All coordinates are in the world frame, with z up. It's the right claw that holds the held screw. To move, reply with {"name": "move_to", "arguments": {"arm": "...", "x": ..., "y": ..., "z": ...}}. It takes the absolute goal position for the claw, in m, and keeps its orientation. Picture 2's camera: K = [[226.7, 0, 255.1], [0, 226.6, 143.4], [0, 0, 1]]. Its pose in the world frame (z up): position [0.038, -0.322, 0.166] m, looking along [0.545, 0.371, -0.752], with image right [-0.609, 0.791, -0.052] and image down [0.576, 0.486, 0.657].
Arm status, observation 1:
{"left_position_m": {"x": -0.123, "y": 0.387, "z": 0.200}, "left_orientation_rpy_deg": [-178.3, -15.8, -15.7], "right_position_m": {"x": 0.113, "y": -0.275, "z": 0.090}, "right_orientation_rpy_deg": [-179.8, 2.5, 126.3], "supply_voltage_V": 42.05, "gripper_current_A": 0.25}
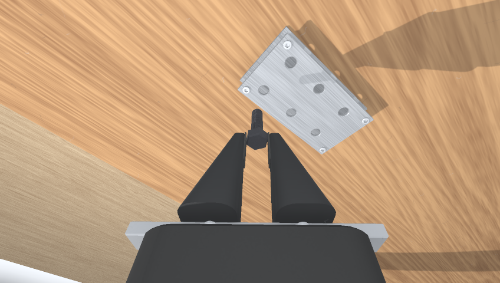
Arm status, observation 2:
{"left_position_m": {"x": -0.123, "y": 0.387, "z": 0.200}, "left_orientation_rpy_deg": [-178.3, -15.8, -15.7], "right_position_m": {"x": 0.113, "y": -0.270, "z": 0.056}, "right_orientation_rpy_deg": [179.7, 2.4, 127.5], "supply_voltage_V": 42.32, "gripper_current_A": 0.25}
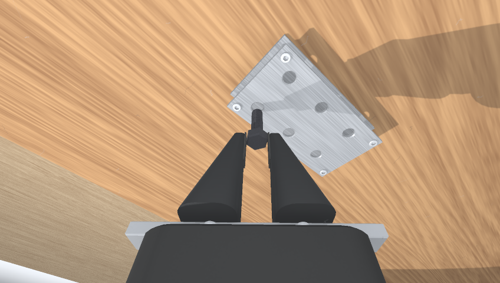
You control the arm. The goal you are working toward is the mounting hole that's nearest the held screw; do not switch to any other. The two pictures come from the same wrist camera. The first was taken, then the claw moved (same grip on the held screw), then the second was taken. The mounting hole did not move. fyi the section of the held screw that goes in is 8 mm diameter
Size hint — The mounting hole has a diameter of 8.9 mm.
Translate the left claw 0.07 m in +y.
{"name": "move_to", "arguments": {"arm": "left", "x": -0.123, "y": 0.457, "z": 0.200}}
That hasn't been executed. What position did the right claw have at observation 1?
{"x": 0.113, "y": -0.275, "z": 0.090}
